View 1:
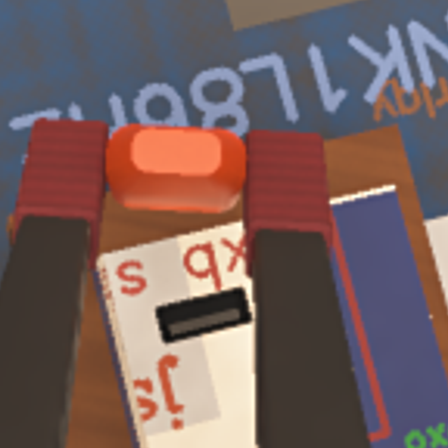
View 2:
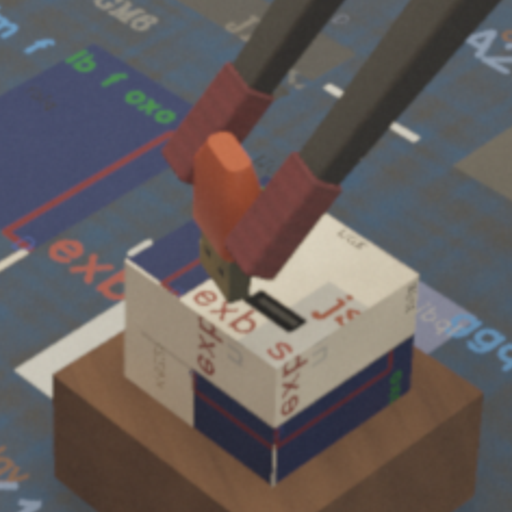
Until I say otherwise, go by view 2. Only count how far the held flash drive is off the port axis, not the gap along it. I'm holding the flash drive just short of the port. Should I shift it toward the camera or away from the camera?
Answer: I should shift it away from the camera.

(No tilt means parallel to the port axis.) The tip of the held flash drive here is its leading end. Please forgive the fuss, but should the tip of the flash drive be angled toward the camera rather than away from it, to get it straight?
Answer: Yes

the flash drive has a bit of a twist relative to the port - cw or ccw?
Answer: cw

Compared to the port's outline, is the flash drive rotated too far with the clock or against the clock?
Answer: with

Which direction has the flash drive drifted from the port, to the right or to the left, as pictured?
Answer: It has drifted to the left.
